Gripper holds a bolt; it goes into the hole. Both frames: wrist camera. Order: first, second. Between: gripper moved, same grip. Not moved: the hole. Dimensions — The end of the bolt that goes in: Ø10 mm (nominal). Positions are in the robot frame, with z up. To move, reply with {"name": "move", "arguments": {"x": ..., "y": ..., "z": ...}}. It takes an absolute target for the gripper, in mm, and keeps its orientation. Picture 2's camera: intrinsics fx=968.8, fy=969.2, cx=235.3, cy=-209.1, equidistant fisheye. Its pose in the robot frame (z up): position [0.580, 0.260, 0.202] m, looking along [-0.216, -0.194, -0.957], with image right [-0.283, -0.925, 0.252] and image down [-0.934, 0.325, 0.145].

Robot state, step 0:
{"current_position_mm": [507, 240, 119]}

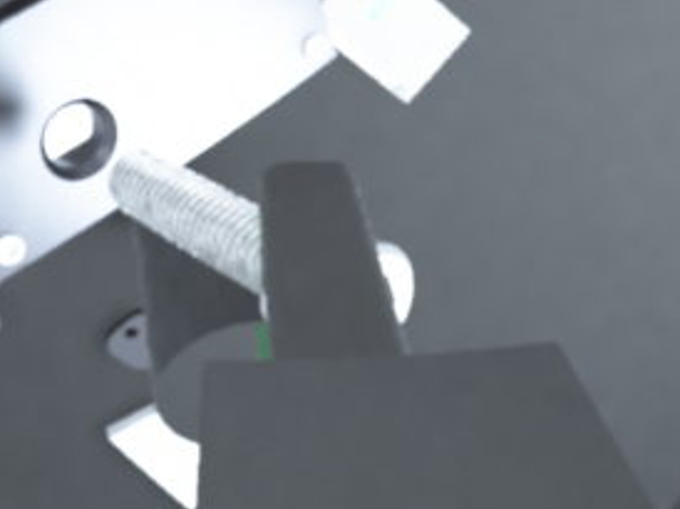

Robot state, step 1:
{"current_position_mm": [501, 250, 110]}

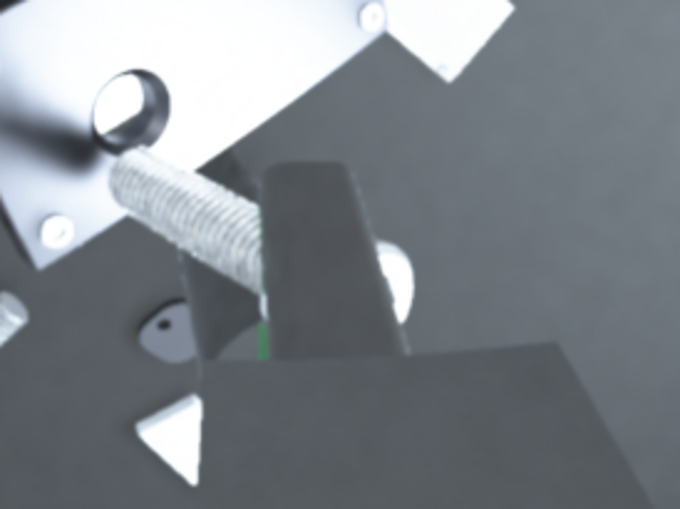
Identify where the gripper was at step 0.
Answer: [507, 240, 119]
